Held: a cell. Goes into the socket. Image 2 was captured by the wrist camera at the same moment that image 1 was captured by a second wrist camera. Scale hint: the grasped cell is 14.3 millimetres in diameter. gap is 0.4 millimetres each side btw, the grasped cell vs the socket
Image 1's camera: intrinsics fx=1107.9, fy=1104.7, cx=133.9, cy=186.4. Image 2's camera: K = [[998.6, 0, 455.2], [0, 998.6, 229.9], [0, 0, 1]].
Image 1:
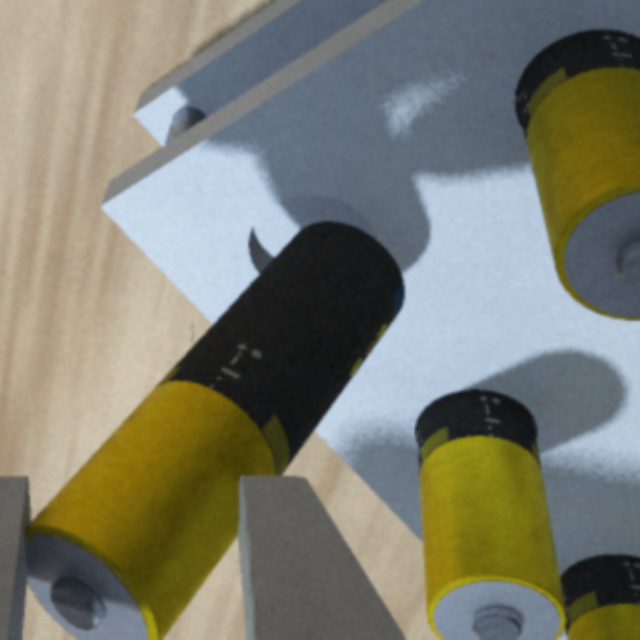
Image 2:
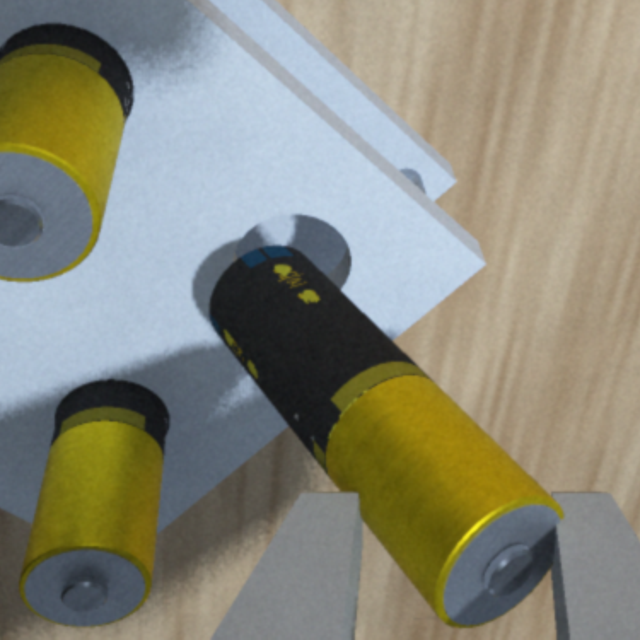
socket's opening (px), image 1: [312, 248]
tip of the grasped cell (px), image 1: [346, 274]
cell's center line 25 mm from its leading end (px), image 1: [234, 410]
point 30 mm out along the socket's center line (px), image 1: [299, 435]
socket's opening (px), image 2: [292, 264]
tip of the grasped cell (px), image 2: [263, 295]
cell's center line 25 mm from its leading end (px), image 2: [363, 407]
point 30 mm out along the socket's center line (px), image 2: [303, 427]
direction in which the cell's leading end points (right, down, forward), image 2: [-0.56, -0.43, 0.71]
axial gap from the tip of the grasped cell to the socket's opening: 5.2 mm
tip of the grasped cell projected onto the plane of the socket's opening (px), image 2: [262, 271]
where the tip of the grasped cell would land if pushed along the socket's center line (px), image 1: [346, 247]
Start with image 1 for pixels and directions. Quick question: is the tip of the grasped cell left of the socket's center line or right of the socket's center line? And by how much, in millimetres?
3.9 mm right
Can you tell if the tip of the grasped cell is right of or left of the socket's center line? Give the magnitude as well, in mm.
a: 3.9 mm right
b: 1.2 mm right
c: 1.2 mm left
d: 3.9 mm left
a
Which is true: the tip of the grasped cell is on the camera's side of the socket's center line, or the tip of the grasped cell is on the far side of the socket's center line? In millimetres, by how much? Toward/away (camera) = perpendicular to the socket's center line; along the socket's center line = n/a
0.5 mm to the camera's side
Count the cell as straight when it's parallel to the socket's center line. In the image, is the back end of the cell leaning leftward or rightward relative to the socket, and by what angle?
Leftward, 24°
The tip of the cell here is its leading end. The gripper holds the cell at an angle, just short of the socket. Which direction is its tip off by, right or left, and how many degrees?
Right, 24 degrees
